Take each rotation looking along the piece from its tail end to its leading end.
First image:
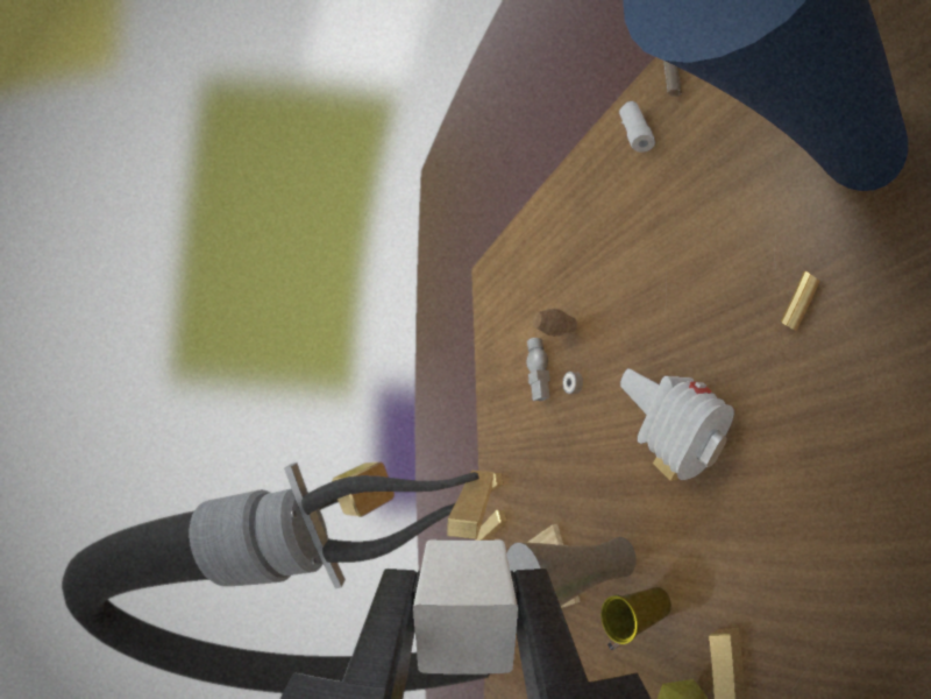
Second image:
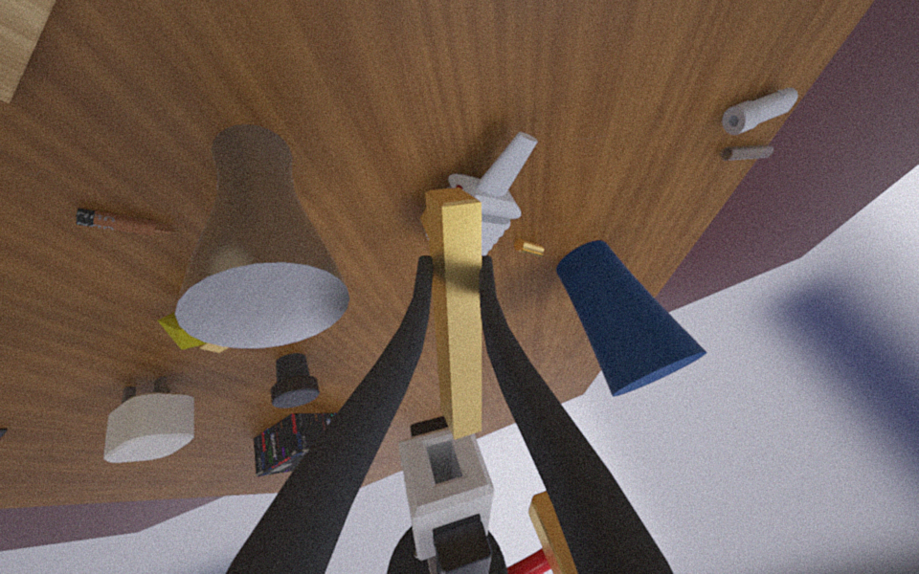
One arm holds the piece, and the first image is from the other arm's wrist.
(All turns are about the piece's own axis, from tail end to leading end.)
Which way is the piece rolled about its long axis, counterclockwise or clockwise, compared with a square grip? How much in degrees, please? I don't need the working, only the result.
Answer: Counterclockwise, 20 degrees
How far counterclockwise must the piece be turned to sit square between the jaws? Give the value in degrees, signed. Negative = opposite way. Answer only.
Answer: -20
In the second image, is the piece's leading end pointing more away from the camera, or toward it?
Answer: Away
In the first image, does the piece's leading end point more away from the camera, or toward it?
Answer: Toward
